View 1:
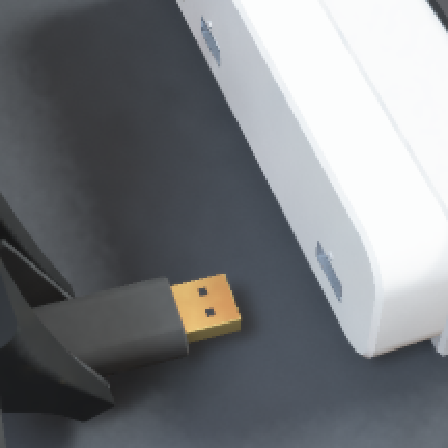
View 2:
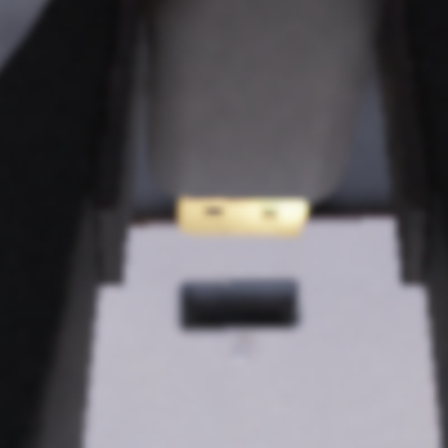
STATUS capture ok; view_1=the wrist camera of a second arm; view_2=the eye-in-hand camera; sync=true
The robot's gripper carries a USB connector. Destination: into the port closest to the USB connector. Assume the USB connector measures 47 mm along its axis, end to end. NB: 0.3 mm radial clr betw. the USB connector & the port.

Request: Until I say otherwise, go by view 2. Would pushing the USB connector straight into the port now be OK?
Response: Not yet. Tilt the USB connector's back end 3 deg left, pivoting on its tip. Move the USB connector 0.0007 m closer to the camera. Then guide it straight in.
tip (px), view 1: [232, 301]
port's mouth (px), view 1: [329, 271]
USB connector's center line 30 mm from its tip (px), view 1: [91, 336]
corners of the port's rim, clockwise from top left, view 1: [318, 242], [341, 287], [340, 301], [317, 256]
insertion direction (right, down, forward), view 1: [0.93, -0.29, 0.24]
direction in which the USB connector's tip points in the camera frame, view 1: [0.95, -0.25, 0.21]
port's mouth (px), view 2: [239, 305]
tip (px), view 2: [239, 215]
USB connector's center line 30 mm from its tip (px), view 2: [257, 61]
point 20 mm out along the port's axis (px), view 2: [237, 228]
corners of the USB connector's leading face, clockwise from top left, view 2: [179, 192], [299, 195], [300, 237], [178, 234]
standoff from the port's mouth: 0.0217 m
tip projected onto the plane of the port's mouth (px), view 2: [241, 299]
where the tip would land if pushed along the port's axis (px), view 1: [328, 272]
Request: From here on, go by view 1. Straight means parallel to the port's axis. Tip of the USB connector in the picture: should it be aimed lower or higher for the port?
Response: higher
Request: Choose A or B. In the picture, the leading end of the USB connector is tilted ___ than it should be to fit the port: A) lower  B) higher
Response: A
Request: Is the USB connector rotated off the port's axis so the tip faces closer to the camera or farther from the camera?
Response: closer
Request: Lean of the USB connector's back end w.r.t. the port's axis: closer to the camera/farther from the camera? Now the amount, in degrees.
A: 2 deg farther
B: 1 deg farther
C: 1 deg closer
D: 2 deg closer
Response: A
